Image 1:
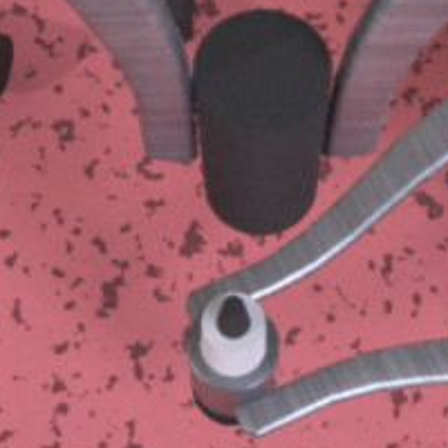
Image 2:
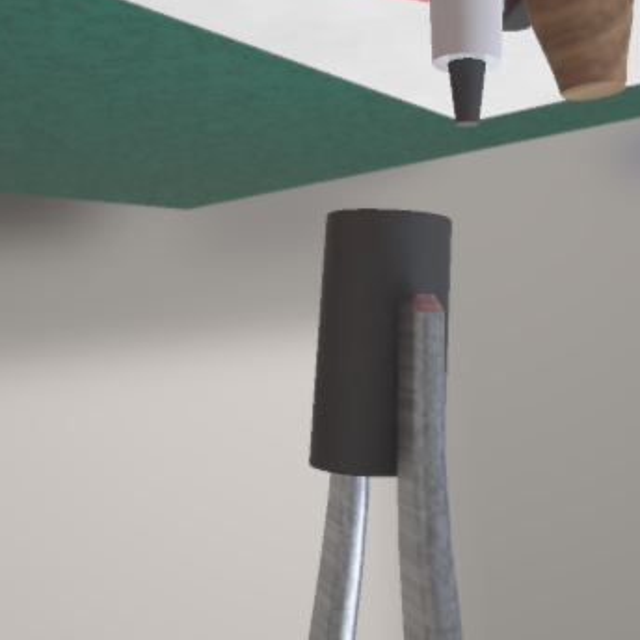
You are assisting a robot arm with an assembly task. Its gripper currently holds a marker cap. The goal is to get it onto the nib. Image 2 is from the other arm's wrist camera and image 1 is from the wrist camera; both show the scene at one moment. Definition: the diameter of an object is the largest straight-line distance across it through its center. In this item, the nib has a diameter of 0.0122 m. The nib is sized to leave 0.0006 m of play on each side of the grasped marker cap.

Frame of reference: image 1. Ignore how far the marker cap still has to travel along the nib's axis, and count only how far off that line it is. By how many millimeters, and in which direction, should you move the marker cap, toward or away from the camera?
14.6 mm toward the camera
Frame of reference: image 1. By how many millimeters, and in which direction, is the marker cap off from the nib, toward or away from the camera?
14.6 mm away from the camera
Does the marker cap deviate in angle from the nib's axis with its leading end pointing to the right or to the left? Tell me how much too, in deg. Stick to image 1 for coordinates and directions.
1 degree right
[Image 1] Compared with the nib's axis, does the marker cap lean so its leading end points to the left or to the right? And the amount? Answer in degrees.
1 degree right
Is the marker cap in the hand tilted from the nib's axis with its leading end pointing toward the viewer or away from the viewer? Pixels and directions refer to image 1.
Toward
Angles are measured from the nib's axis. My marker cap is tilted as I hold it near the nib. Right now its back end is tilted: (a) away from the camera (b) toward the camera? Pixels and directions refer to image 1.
a
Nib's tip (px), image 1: [233, 305]
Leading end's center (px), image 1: [260, 184]
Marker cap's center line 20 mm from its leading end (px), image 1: [261, 117]
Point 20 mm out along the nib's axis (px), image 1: [233, 263]
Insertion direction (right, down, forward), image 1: [0.00, 0.28, 0.96]
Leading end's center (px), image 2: [389, 216]
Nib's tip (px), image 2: [467, 124]
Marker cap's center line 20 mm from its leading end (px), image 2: [381, 368]
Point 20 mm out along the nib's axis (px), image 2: [469, 255]
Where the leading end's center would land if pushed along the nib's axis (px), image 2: [390, 108]
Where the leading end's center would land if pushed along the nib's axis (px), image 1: [258, 223]
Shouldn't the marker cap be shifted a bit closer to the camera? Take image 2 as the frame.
No
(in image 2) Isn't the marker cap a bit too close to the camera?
Yes
